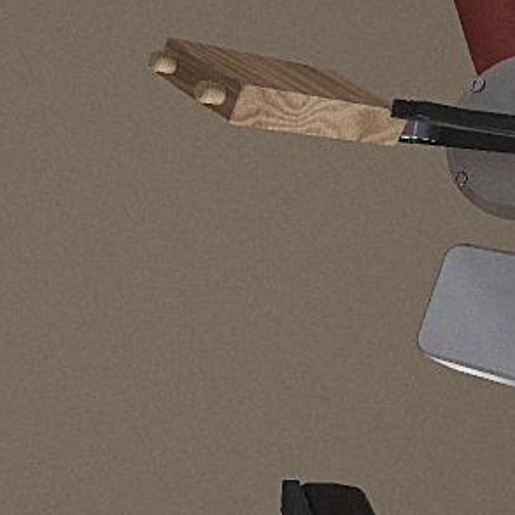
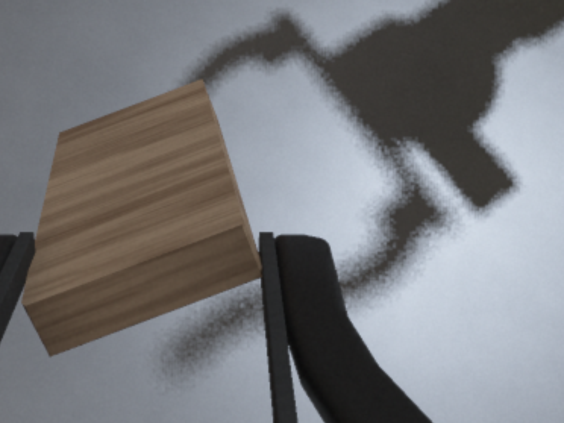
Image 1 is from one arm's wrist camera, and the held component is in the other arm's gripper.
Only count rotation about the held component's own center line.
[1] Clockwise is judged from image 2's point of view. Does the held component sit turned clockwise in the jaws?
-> No
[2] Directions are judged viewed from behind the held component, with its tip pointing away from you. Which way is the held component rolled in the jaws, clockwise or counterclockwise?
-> Counterclockwise
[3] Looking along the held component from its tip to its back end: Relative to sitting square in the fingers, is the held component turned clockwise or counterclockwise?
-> Clockwise
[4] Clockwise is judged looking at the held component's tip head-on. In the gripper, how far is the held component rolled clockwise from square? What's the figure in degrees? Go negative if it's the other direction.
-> +20
